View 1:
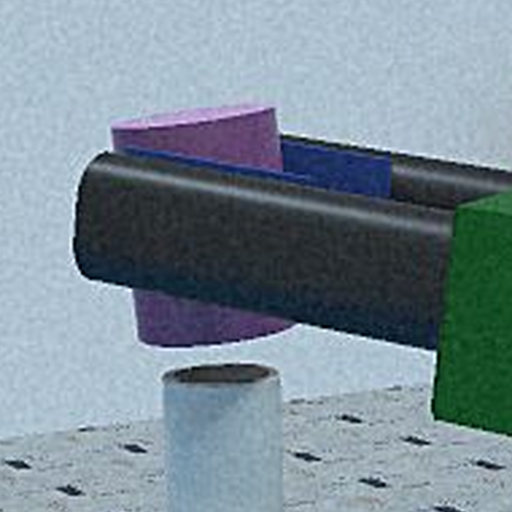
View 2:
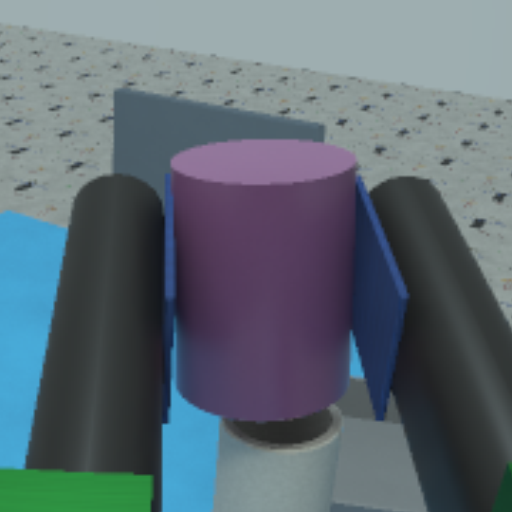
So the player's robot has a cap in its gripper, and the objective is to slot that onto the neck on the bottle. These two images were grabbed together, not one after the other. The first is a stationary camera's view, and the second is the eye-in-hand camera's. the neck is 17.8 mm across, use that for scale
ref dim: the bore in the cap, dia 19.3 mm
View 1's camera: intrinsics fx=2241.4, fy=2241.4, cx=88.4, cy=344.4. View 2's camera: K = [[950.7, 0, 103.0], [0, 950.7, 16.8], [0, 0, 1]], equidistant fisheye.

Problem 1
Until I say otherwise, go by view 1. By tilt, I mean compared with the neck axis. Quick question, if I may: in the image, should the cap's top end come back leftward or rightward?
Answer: It should come back 6° rightward.
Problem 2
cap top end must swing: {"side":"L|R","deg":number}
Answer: {"side":"R","deg":6}
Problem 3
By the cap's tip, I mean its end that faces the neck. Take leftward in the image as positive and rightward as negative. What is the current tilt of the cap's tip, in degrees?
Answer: -6°
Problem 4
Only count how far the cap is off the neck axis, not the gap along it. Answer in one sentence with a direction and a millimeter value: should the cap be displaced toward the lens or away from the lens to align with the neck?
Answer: It should be displaced 4.0 mm away from the lens.
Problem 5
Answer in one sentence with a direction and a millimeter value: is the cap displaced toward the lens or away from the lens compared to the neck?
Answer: It is displaced 4.0 mm toward the lens.
